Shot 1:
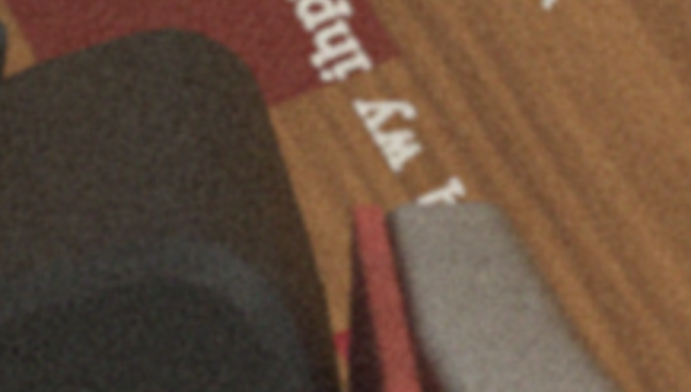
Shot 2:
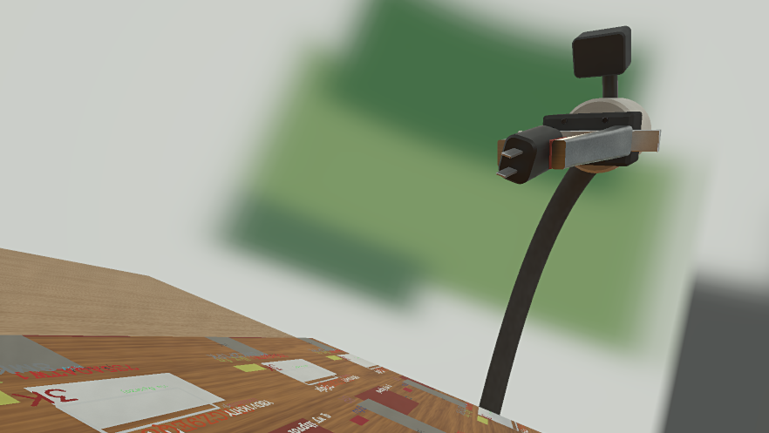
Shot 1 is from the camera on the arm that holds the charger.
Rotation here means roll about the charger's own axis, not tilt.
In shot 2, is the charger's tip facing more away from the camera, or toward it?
Toward
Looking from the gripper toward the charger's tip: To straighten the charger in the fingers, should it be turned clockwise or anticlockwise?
Clockwise
